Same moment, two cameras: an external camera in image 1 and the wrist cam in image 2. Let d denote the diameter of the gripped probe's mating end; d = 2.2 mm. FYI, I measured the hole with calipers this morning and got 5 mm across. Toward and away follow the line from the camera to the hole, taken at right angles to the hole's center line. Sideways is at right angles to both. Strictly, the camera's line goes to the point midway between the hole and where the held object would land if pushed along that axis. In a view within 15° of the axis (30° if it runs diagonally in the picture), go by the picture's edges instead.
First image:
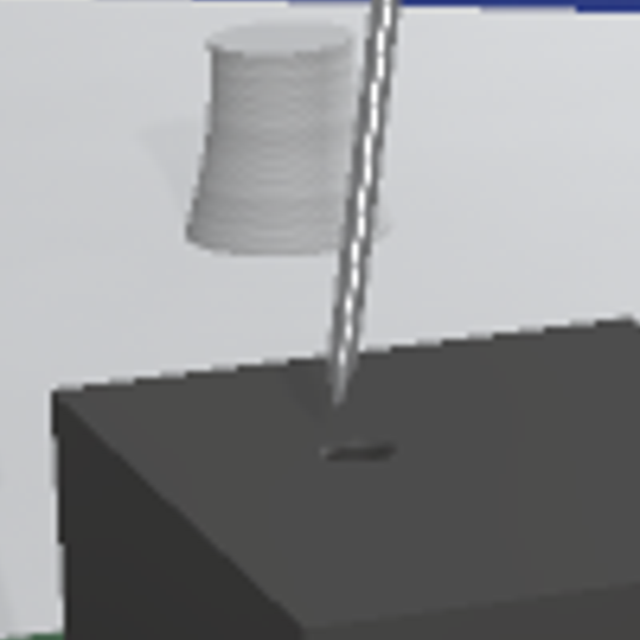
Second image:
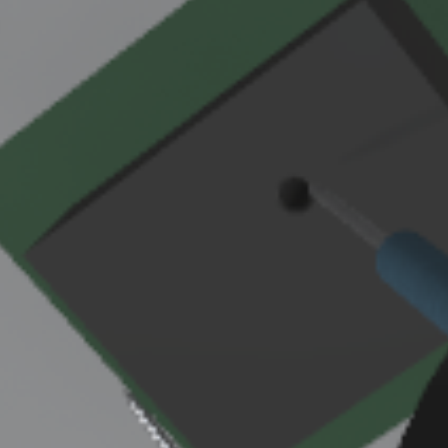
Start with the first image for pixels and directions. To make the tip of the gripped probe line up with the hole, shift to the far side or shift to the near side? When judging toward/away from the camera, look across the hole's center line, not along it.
Near side
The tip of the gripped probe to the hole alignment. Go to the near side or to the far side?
Near side
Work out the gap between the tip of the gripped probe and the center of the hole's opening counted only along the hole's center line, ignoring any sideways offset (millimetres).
2.6
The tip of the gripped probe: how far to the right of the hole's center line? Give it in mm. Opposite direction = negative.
-1.5
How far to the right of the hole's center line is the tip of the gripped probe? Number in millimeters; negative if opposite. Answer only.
-1.5
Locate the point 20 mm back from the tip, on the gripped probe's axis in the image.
x=368, y=146
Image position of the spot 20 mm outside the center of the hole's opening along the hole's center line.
x=349, y=189
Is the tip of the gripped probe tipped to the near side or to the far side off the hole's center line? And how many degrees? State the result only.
27° to the near side
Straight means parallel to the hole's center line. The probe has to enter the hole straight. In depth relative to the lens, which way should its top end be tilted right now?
Toward the lens
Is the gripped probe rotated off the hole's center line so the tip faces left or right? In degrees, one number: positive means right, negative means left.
-9
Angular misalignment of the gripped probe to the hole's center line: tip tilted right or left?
Left
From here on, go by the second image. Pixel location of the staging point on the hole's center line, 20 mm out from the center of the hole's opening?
x=270, y=239
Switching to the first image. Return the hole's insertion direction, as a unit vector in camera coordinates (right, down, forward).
[0.04, 0.90, 0.44]
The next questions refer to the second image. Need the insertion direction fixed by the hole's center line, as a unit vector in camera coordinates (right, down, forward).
[0.01, -0.30, 0.95]
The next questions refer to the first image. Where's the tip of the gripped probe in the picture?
x=336, y=406
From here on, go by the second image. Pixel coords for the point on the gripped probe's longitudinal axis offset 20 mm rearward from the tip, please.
x=358, y=223
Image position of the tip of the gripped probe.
x=309, y=184
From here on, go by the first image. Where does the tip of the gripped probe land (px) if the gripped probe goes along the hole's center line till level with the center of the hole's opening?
x=337, y=439
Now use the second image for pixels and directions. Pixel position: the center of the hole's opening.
x=294, y=195
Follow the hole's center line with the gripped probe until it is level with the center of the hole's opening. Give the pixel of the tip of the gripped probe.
x=311, y=178
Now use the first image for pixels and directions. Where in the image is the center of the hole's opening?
x=358, y=450
